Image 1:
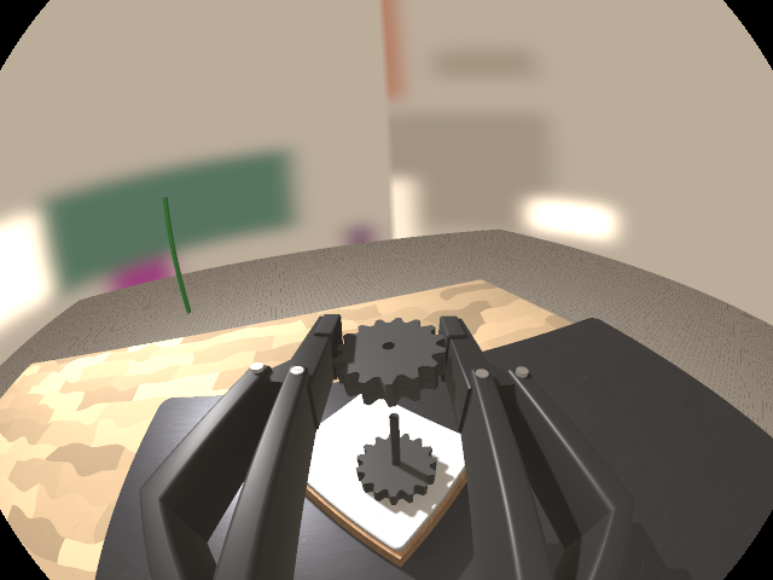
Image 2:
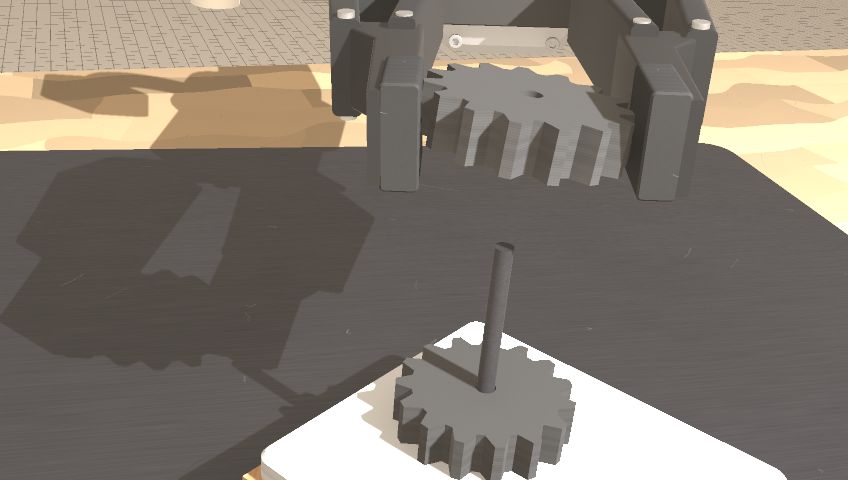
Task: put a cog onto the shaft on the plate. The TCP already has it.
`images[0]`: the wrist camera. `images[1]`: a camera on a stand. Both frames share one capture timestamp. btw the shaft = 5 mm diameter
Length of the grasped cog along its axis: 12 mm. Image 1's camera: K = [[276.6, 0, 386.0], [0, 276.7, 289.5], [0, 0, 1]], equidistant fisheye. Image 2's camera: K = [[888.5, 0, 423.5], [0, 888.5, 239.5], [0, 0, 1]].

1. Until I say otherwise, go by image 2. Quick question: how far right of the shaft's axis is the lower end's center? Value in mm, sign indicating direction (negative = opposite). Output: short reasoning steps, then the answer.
Lower end at [520, 144], shaft at [504, 246]
Gap along the axis ≈ 29.1 mm
Pushed straight on, it lands at [505, 254]
Its miss has a component of 2.0 px right
Scale that way ≈ 4.01 px/mm
Offset = 2.0 / 4.01 = 0.5 mm
Answer: +0.5
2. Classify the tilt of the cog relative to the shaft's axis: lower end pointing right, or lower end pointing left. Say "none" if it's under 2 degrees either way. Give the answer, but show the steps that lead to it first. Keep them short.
Lower end at [520, 144]
10 mm back along its center line: [529, 103]
If it were straight, that would be at [525, 103]
The difference has a component of 3.1 px right
At about 4.4 px/mm, that's 3.1 / 4.4 = 0.7 mm
Its rear end leans asin(0.7 / 10) = 4° that way, so its lower end points left
Answer: left
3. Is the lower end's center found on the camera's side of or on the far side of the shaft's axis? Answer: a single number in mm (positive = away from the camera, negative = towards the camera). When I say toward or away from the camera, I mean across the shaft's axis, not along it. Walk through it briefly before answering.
Image 2: lower end at [520, 144], shaft at [504, 246]
Image 1: lower end at [391, 367], shaft at [394, 416]
Let g be the gap along the axis, d the offset away from image 2's camera, and s the offset to the right in image 2
s ≈ 0.5 mm
In image 2 it looks 24.1 mm out along the axis: 0.89 g + 0.45 d = 24.1
In image 1 it looks 22.7 mm out along the axis: 0.68 g - 0.73 d + 0.1 s = 22.7
Solving: g = 29.1 mm, d = -3.9 mm
Answer: -3.9
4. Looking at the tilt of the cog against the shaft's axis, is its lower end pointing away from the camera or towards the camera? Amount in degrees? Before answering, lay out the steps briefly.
Lower end at [520, 144]
10 mm back along its center line: [529, 103]
If it were straight, that would be at [525, 103]
The difference has a component of 0.6 px away from the camera
At about 1.35 px/mm, that's 0.6 / 1.35 = 0.4 mm
Its rear end leans asin(0.4 / 10) = 2° that way, so its lower end points towards the camera
Answer: 2 degrees towards
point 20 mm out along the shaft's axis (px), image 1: [392, 387]
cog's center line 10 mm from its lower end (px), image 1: [389, 350]
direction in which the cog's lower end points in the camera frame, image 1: [0.12, 0.91, 0.39]
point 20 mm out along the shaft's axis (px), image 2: [514, 173]
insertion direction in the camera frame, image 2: [-0.08, 0.89, 0.46]
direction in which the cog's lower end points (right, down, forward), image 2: [-0.15, 0.89, 0.42]
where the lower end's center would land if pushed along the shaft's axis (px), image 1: [393, 411]
